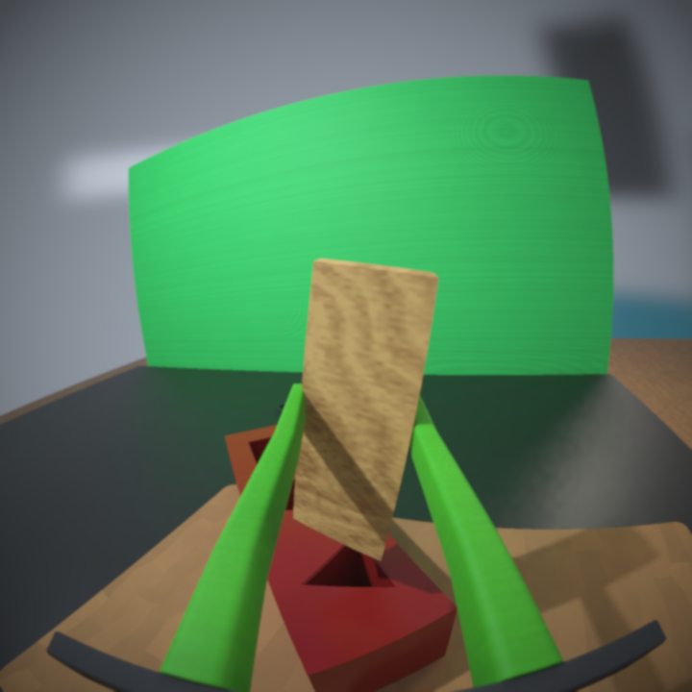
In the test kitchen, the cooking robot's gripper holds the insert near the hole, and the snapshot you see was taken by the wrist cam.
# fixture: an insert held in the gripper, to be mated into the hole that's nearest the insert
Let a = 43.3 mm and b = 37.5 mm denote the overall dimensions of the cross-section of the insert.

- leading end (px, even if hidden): (349, 526)
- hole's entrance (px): (351, 567)
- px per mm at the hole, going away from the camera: 1.4
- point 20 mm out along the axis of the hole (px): (349, 540)
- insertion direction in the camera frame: [0.08, 0.97, 0.23]
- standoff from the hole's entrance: 31.6 mm

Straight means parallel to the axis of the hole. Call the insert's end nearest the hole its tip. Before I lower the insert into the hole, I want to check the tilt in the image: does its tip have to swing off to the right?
Yes

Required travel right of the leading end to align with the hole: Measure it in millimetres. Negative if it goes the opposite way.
-0.7

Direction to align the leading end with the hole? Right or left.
left

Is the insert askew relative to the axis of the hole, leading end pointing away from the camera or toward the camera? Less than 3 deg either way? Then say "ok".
ok

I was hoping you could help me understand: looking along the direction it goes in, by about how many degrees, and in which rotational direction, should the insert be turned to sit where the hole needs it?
25° counterclockwise
